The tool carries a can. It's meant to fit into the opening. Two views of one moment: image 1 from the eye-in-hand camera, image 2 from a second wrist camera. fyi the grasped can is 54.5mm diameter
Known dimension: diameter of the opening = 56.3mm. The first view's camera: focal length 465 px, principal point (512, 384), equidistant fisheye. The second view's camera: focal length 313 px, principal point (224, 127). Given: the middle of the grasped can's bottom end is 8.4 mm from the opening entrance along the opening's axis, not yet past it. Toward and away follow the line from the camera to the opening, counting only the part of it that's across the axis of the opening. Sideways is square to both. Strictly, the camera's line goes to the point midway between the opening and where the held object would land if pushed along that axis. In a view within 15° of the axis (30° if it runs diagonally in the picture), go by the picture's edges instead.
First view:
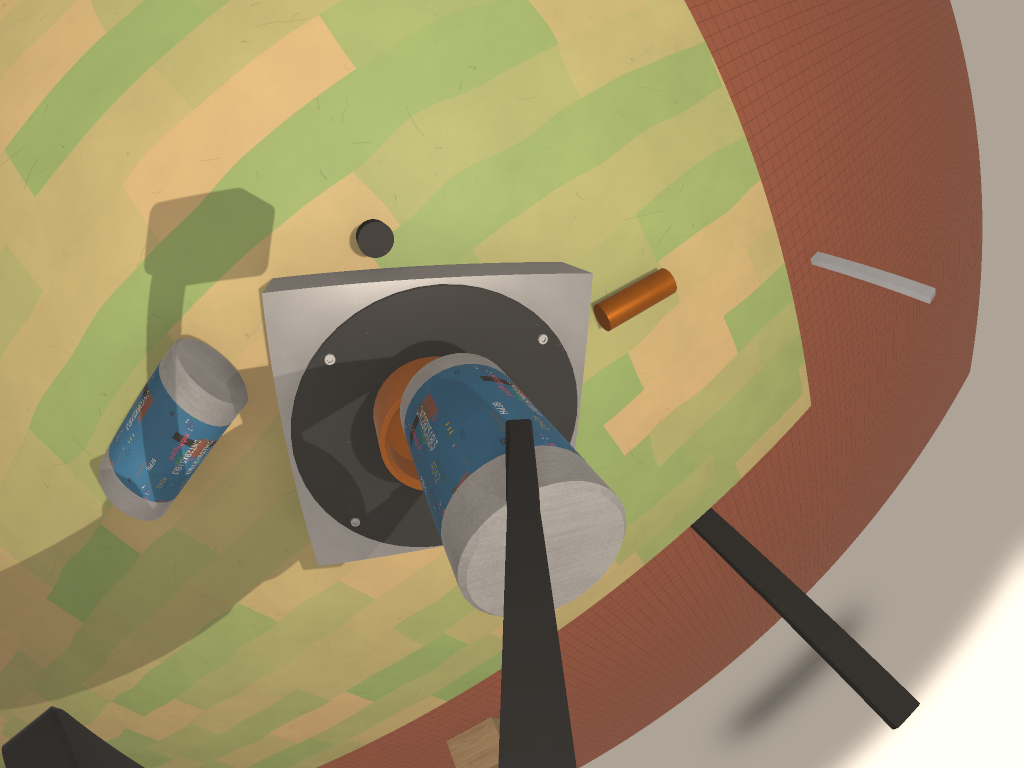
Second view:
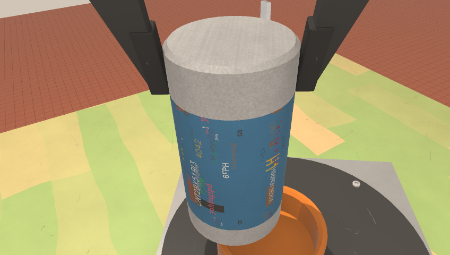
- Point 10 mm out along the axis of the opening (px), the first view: (448, 449)
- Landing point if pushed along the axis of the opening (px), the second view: (234, 215)

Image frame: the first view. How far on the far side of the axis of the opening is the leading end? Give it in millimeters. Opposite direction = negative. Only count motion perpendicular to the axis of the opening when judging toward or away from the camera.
-19

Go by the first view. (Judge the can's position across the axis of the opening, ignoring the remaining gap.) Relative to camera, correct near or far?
Far
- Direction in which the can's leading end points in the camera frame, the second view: [0.03, 0.79, 0.61]

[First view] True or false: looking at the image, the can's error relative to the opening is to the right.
True

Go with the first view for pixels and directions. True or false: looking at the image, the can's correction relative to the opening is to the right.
False
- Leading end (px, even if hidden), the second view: (234, 206)

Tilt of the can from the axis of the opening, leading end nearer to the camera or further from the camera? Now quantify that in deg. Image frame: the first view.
0°
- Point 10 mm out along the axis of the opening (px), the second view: (271, 213)
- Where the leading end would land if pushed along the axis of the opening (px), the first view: (452, 398)
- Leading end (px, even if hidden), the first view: (456, 406)
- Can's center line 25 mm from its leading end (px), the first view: (471, 431)
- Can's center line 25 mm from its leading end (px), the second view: (233, 177)
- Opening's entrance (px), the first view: (444, 439)
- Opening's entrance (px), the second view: (270, 224)

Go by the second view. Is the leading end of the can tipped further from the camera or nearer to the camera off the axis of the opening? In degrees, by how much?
0°

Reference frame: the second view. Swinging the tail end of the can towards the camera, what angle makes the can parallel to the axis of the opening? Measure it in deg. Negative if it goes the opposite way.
0

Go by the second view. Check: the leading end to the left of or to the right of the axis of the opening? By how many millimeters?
22 mm left
